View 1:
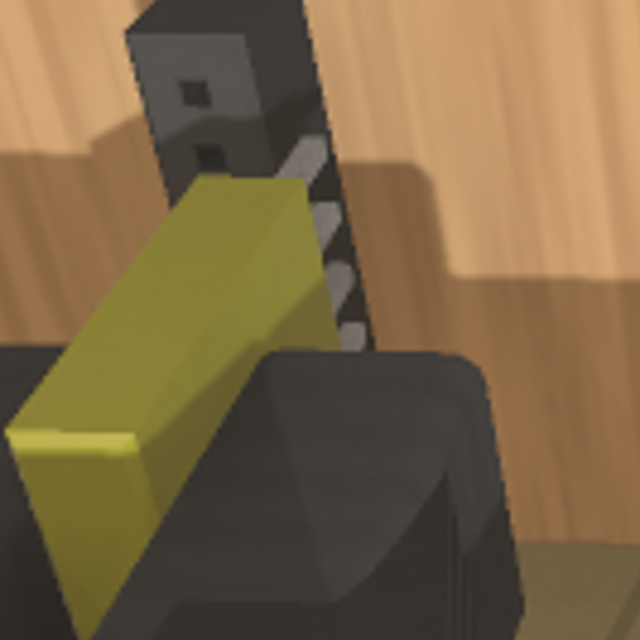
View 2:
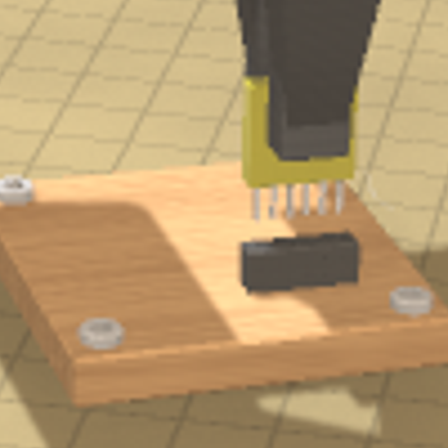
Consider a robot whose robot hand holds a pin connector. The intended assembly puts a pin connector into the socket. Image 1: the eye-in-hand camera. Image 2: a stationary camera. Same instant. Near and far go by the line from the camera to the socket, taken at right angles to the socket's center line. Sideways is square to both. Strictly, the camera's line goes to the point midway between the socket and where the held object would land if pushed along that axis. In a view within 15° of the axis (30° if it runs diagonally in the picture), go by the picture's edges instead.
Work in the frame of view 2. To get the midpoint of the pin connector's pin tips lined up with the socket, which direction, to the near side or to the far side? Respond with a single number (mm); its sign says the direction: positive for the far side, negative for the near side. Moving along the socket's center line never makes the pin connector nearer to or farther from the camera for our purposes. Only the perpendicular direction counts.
-4.9

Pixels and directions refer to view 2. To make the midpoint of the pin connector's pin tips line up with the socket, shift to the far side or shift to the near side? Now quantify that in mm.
Near side, 4.9 mm

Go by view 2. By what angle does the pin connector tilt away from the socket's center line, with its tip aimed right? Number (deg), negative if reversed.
0
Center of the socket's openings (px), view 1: (233,251)
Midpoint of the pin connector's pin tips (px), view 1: (349,302)
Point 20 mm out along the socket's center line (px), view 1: (16,569)
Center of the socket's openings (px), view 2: (300,241)
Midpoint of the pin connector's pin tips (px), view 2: (297,215)
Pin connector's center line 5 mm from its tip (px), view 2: (298,184)
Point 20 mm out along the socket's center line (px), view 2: (304,113)
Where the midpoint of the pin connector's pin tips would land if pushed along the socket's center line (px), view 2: (297,227)
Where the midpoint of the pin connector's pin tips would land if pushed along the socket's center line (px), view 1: (362,278)
